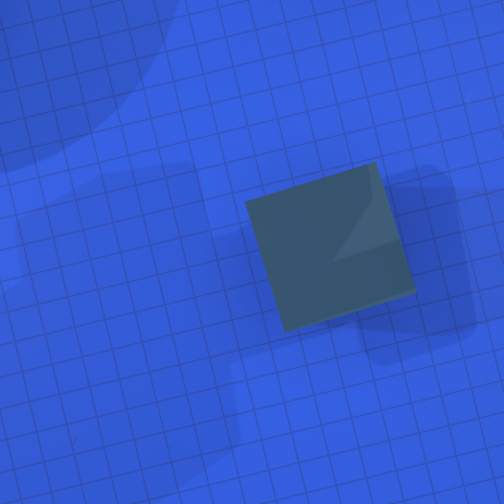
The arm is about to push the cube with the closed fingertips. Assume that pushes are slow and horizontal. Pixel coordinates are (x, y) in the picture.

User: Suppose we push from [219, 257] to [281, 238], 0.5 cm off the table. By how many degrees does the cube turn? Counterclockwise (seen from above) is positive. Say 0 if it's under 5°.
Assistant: -8
